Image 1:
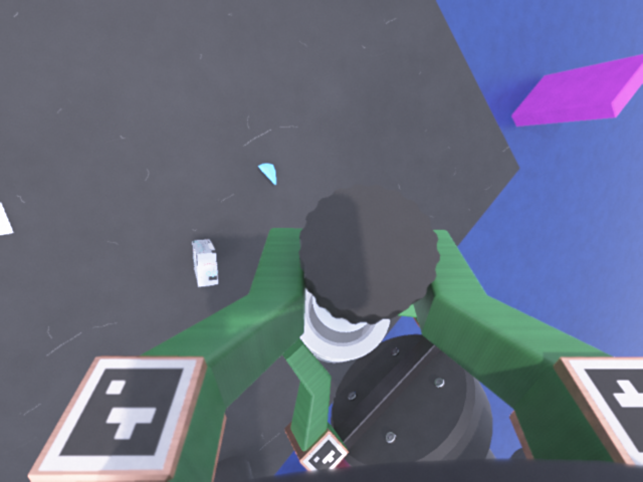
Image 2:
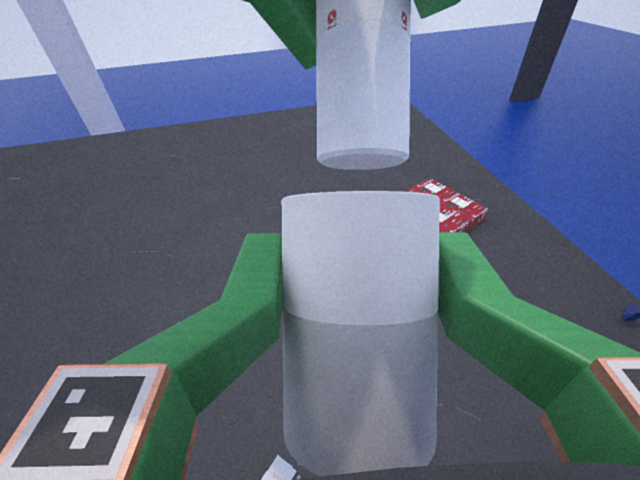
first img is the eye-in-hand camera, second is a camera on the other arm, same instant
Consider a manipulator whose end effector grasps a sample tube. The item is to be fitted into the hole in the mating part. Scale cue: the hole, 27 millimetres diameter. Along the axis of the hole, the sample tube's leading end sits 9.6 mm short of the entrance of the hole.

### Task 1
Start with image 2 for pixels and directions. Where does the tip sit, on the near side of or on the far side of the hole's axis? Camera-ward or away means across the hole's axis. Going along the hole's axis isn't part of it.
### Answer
far side
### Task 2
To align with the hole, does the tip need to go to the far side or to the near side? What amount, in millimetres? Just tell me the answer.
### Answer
near side, 1 mm
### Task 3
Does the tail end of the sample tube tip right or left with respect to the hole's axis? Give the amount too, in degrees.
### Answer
0°
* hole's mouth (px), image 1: [341, 308]
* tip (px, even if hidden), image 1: [344, 300]
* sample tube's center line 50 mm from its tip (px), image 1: [363, 259]
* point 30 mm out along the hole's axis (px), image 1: [349, 292]
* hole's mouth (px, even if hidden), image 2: [358, 199]
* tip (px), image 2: [362, 162]
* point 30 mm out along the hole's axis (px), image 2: [358, 81]
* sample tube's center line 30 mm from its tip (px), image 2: [362, 44]
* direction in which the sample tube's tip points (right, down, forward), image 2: [0.00, 1.00, 0.05]
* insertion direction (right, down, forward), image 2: [0.00, 1.00, 0.05]
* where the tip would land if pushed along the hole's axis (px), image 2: [362, 199]
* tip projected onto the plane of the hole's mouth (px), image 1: [342, 304]
